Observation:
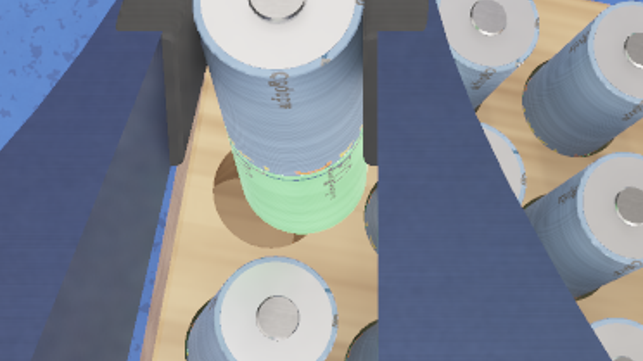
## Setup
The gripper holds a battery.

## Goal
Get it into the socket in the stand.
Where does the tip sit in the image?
(304, 173)
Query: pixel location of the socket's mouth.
(269, 191)
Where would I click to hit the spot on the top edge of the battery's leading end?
(305, 114)
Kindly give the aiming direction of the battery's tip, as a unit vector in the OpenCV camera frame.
[0.00, 0.42, 0.91]
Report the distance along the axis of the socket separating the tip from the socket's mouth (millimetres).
44.6
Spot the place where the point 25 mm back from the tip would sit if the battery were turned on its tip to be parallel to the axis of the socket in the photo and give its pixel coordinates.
(335, 132)
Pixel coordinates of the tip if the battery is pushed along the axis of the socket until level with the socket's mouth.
(260, 229)
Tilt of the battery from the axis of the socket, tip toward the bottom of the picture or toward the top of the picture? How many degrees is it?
3° down
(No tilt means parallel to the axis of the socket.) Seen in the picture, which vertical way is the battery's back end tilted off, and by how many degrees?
Up, 3°
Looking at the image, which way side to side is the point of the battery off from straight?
Right
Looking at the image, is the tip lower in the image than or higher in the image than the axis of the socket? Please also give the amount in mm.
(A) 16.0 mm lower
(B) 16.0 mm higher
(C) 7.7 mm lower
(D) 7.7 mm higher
C
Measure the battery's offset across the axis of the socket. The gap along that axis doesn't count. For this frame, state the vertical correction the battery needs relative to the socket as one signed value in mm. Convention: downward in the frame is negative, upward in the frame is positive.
+7.7 mm
